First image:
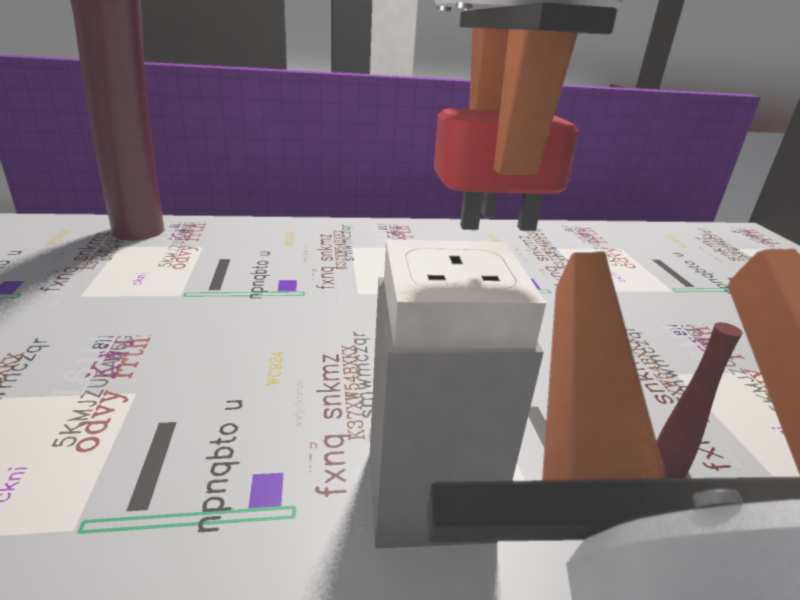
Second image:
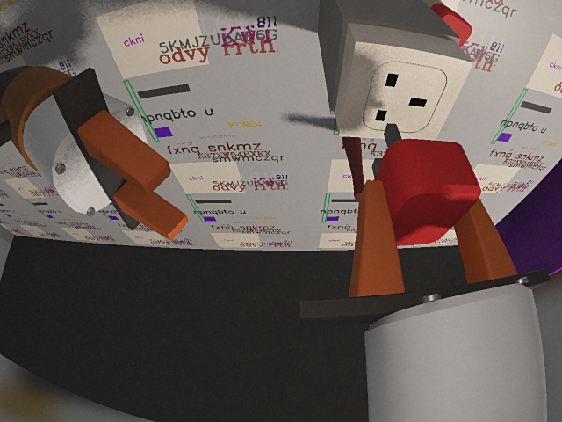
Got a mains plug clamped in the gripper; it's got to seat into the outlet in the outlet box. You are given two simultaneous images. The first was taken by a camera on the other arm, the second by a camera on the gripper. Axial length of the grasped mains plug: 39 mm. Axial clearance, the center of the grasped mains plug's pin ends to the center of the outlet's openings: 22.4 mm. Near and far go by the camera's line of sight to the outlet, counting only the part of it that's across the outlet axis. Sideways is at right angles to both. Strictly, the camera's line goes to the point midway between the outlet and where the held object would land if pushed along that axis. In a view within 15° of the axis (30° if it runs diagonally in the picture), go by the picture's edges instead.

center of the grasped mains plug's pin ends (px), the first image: [491, 220]
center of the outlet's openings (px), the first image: [459, 267]
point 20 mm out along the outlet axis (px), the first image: [465, 222]
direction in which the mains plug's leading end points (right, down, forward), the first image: [-0.06, 0.89, 0.46]
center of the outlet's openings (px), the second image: [404, 100]
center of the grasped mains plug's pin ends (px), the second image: [402, 146]
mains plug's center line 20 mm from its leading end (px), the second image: [414, 182]
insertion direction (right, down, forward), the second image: [0.02, -0.86, 0.51]
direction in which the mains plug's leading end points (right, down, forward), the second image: [-0.01, -0.86, 0.52]
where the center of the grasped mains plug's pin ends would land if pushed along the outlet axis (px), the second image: [391, 114]
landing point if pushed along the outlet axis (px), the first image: [483, 272]

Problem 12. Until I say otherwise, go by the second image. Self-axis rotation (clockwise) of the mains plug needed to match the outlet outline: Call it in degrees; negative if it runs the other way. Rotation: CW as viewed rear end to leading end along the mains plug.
0.0

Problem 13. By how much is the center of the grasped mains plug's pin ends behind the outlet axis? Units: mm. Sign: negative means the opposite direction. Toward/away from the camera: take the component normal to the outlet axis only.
5.6

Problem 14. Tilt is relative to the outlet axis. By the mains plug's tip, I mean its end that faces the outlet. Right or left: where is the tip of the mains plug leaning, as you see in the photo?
left

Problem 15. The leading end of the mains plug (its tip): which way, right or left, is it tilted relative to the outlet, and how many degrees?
Left, 1.9°
